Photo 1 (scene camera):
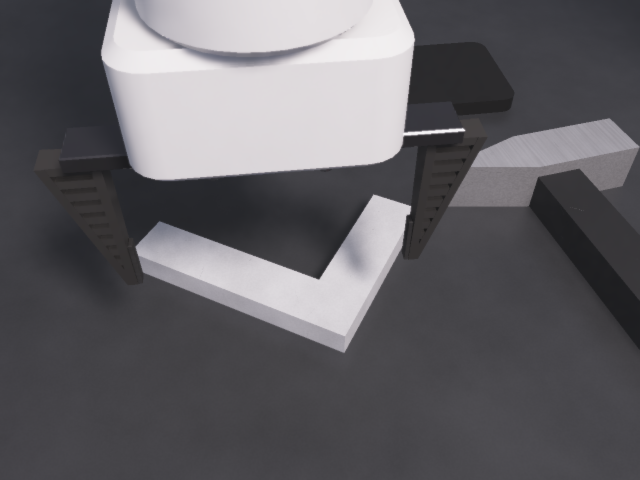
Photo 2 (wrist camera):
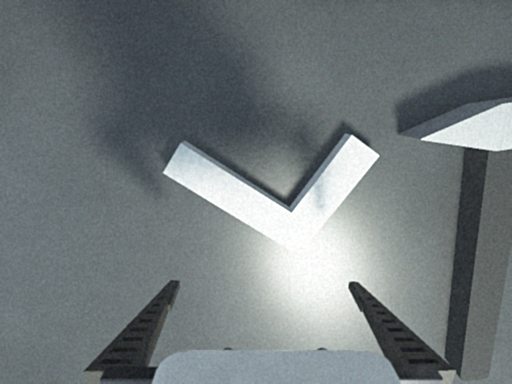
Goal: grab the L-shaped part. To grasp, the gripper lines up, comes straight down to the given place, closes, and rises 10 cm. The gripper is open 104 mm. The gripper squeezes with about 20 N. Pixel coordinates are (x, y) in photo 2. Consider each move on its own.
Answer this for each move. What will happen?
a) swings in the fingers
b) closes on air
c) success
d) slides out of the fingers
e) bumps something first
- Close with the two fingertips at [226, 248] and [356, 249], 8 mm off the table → d
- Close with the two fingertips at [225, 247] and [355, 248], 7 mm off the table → d
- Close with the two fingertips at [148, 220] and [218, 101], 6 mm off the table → c
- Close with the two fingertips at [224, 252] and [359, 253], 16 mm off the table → b
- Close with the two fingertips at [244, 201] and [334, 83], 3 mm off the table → e
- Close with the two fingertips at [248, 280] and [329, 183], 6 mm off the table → e
